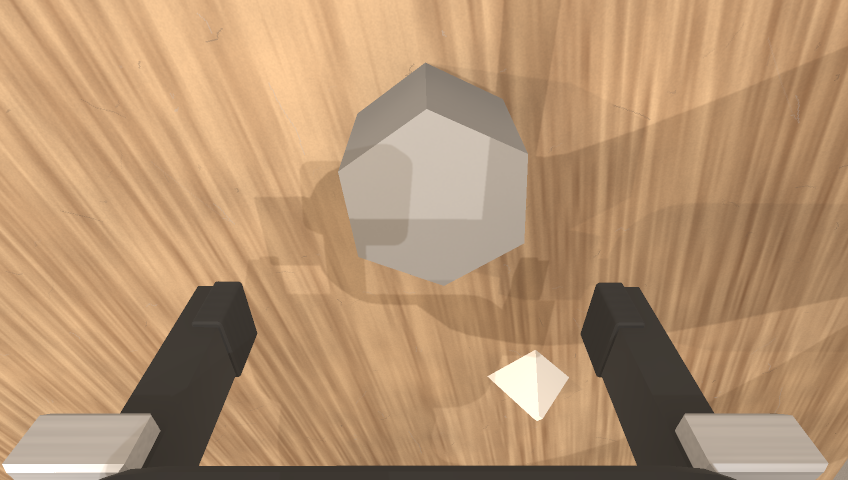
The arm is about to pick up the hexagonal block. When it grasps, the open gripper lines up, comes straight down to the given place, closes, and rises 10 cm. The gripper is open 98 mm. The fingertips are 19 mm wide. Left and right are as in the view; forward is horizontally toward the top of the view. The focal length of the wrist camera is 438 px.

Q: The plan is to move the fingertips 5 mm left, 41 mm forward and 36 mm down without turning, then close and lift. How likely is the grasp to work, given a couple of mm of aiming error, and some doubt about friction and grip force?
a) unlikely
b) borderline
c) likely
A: c
